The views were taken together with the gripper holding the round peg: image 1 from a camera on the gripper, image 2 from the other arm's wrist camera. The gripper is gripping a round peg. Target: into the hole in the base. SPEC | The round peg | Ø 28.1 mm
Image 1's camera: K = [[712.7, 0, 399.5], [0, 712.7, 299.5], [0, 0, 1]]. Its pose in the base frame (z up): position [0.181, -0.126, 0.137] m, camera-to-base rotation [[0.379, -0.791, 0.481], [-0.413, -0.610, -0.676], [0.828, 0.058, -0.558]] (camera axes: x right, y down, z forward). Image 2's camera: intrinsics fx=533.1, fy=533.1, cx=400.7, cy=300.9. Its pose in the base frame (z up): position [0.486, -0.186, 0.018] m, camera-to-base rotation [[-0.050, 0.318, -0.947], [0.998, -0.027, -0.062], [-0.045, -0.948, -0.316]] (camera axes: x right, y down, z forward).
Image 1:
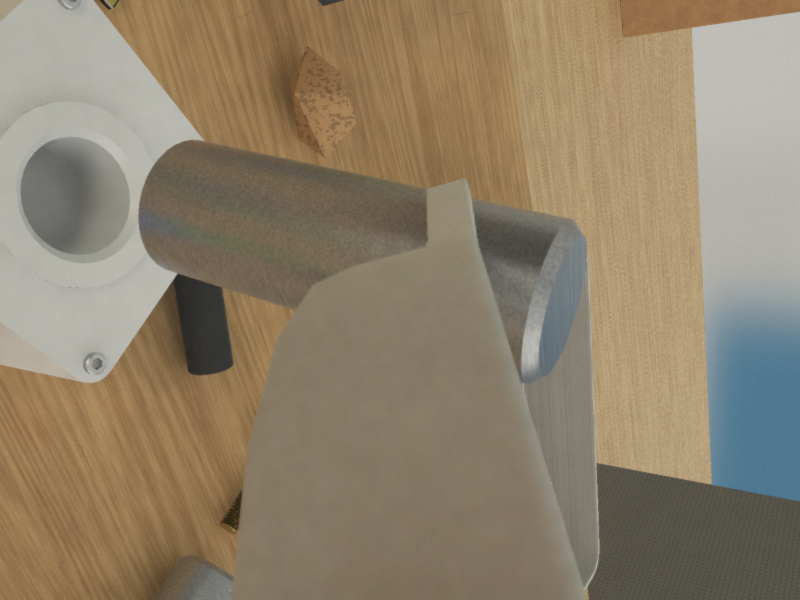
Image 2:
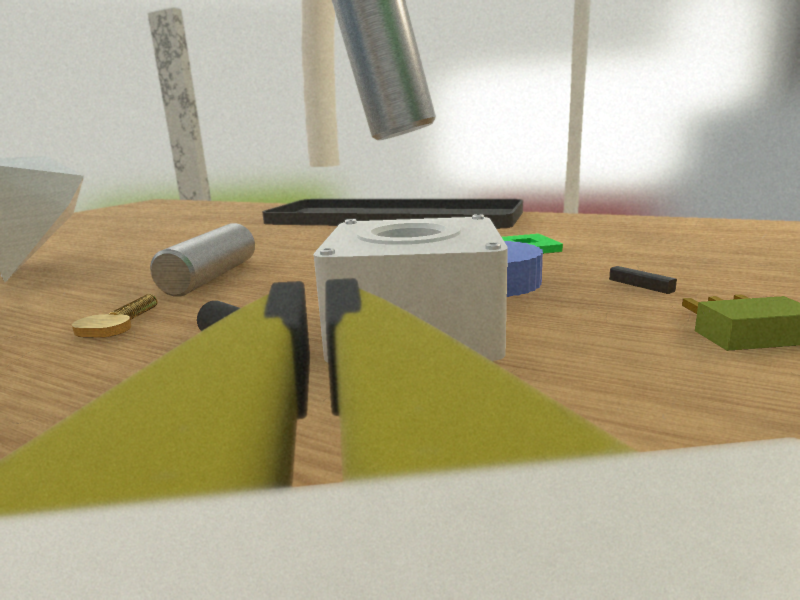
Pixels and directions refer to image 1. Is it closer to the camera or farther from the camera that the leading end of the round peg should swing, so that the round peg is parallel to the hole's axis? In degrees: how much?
7.3° farther
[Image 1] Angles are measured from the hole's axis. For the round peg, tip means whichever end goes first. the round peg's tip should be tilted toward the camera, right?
no
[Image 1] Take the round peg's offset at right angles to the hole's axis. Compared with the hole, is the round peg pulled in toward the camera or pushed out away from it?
Pulled in
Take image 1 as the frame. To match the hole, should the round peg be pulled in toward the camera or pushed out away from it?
Pushed out
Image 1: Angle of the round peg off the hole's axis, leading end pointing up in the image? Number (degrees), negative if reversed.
12.6
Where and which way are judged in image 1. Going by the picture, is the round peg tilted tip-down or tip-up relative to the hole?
tip-up
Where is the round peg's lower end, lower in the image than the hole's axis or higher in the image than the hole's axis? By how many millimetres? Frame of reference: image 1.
2.8 mm lower
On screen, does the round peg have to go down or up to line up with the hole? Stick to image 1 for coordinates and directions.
Up
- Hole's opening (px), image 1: (83, 196)
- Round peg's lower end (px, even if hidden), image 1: (182, 205)
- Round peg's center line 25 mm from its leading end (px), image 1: (278, 230)
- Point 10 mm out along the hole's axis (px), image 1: (108, 195)
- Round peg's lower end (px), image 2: (405, 132)
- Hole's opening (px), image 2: (408, 229)
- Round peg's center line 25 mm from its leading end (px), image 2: (387, 70)
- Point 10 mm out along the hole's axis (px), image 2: (407, 206)
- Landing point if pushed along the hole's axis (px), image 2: (409, 227)
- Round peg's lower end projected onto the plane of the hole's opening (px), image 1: (73, 208)
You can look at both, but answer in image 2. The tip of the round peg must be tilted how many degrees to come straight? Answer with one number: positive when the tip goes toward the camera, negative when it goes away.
-4.3°
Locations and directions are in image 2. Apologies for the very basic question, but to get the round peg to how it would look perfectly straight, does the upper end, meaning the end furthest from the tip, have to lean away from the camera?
No
